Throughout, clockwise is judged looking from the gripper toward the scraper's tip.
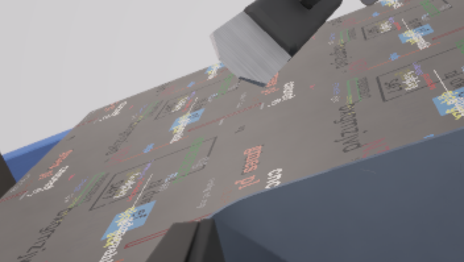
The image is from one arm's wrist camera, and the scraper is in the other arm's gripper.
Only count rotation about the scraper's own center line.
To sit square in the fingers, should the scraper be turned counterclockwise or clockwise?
Counterclockwise
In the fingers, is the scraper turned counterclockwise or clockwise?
Clockwise
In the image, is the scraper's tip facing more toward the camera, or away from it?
Toward
